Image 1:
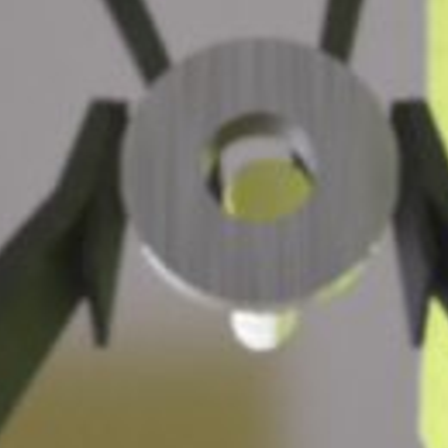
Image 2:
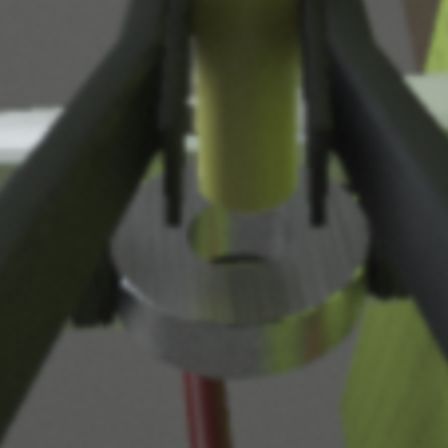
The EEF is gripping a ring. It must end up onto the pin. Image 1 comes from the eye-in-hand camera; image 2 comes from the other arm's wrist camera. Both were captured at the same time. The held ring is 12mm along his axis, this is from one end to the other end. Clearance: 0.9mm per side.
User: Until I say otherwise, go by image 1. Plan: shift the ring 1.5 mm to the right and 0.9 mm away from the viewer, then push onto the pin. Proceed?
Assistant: Yes. It's already straight, so go ahead.
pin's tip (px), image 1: (268, 197)
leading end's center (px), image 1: (259, 186)
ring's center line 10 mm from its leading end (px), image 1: (259, 168)
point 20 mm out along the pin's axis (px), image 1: (269, 162)
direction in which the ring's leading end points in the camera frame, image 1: [-0.02, 0.35, 0.94]
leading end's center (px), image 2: (238, 233)
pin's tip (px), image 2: (248, 187)
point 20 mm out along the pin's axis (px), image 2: (249, 282)
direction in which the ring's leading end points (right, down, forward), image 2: [-0.01, -0.90, -0.43]
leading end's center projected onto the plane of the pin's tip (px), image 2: (237, 185)
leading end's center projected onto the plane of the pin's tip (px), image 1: (259, 202)
